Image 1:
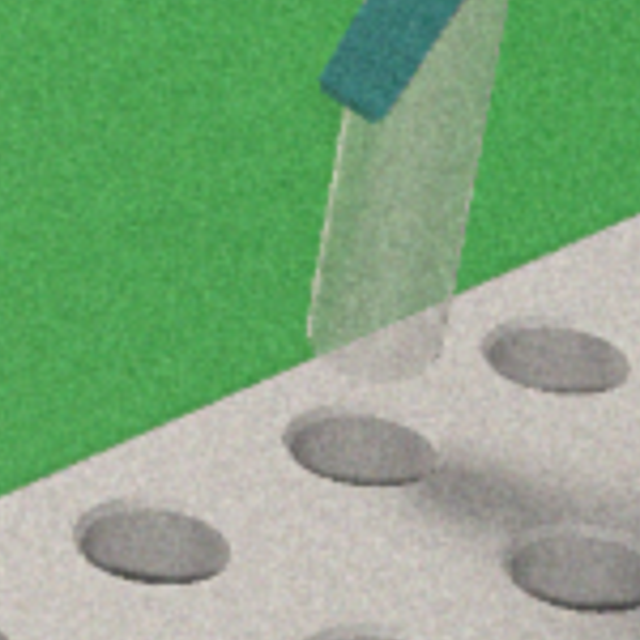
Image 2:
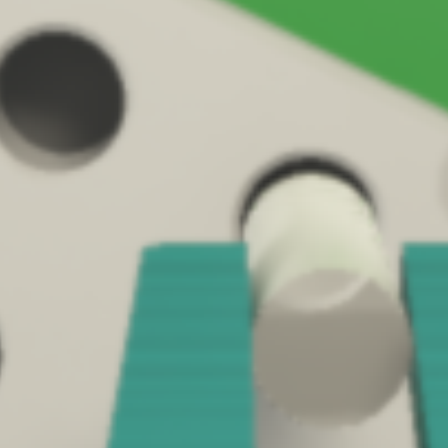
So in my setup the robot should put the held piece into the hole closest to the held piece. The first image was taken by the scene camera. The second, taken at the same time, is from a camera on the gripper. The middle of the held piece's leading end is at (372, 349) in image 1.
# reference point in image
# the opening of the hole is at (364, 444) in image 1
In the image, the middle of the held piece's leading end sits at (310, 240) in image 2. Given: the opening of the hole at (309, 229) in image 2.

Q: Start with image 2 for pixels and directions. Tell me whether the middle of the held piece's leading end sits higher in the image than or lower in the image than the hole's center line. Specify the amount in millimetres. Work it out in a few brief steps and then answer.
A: Leading end at (310, 240), hole at (309, 229)
Gap along the axis ≈ 8.4 mm
Pushed straight in, it lands at (305, 227)
Its miss has a component of 1.7 px toward the top of the picture
Scale that way ≈ 12.83 px/mm
Offset = 1.7 / 12.83 = 0.1 mm
So: Higher, 0.1 mm
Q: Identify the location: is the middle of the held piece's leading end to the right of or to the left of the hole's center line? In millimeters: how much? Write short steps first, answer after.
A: Leading end at (310, 240), hole at (309, 229)
Gap along the axis ≈ 8.4 mm
Pushed straight in, it lands at (305, 227)
Its miss has a component of 3.9 px to the left
Scale that way ≈ 12.73 px/mm
Offset = 3.9 / 12.73 = 0.3 mm
So: Left, 0.3 mm
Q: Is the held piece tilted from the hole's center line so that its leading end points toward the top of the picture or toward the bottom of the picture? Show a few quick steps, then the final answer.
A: Leading end at (310, 240)
30 mm back along its center line: (327, 326)
If it were straight, that would be at (329, 296)
The difference has a component of 30.3 px toward the bottom of the picture
At about 15.38 px/mm, that's 30.3 / 15.38 = 2.0 mm
Its back end leans asin(2.0 / 30) = 4° that way, so its leading end points toward the top of the picture
So: Up
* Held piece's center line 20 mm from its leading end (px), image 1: (414, 116)
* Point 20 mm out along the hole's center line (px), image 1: (389, 211)
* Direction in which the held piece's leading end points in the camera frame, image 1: [-0.11, 0.84, 0.53]
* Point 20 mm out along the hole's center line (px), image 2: (321, 262)
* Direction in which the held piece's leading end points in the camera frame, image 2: [0.00, -0.09, 1.00]
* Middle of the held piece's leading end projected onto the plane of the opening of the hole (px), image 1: (361, 446)
